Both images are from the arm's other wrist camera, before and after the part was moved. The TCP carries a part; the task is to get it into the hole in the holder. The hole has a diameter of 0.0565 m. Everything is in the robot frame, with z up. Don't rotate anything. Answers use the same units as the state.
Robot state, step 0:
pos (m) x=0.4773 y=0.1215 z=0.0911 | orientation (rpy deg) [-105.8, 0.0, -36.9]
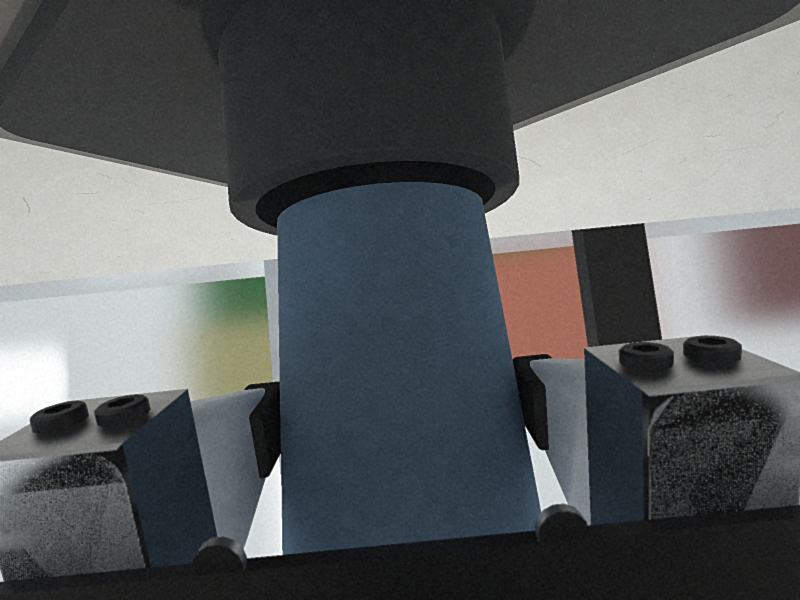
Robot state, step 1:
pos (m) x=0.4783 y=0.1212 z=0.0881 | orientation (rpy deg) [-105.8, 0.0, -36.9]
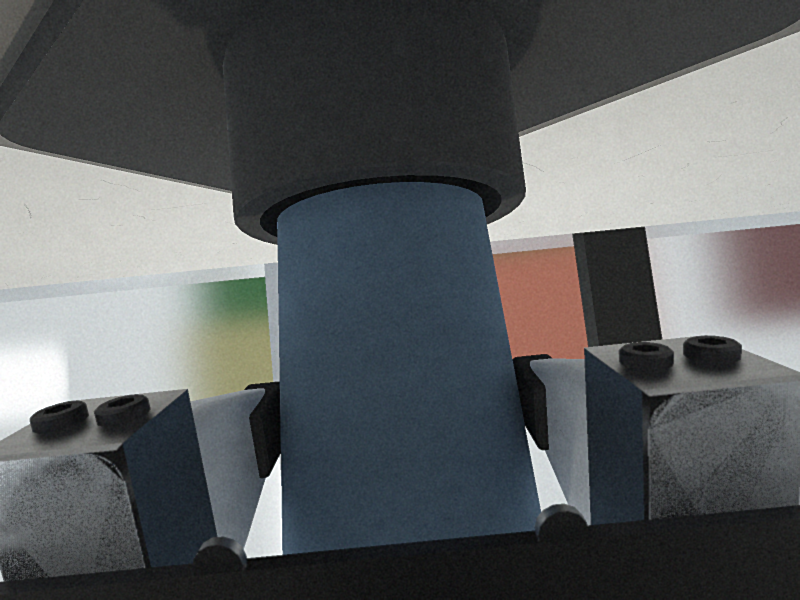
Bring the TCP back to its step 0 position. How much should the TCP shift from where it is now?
x=-0.0010 y=0.0003 z=0.0030
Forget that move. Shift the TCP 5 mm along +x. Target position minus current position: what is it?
x=0.0050 y=0.0000 z=0.0000
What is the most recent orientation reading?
[-105.8, 0.0, -36.9]
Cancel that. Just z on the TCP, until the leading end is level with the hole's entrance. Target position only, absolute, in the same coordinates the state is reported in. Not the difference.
x=0.4783 y=0.1212 z=0.0874
